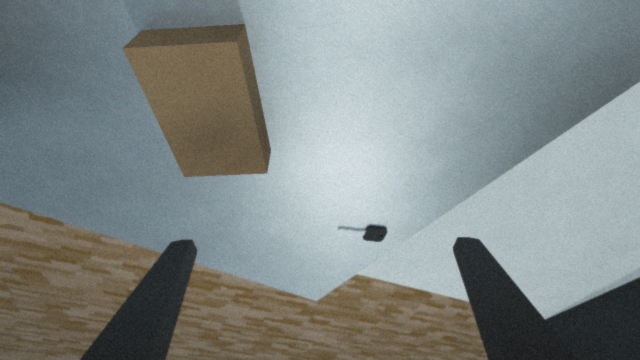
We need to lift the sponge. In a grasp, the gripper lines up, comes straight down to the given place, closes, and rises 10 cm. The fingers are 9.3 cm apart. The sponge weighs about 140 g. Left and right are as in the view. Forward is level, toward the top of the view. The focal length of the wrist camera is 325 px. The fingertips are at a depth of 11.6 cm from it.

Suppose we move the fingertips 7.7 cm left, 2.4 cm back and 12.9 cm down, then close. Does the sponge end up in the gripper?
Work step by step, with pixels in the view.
Open fingertips: (145, 108) and (278, 106)
Their height above the table: 1.3 cm
Way in: clear.
The fingers overlap it by 1.5 cm from their tips.
Width at the pads: 6.4 cm
Once gripped, the pads press on it head-on.
Weight: about 140 g
Center of mass: (211, 109), 0.1 cm horizontally from the middle of where it's gripped
The pads can hold that.
Answer: Yes
